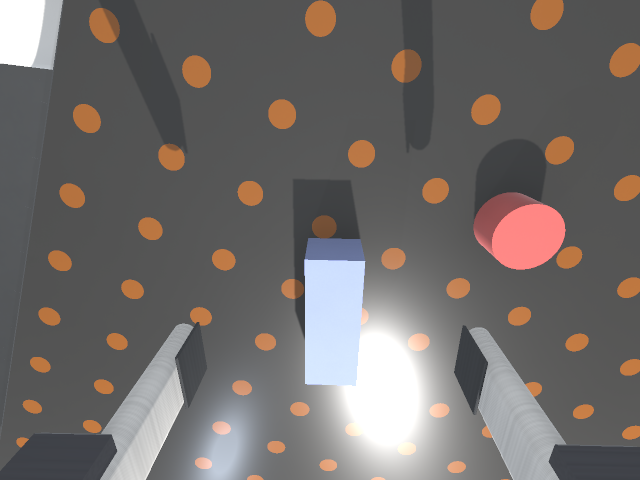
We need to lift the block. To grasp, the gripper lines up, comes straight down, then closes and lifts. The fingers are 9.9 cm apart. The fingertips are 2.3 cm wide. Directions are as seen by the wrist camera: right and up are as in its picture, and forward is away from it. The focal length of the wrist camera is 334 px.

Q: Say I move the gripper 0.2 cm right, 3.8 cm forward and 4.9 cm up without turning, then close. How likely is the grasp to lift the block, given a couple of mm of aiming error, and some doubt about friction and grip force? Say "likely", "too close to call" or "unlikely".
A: too close to call
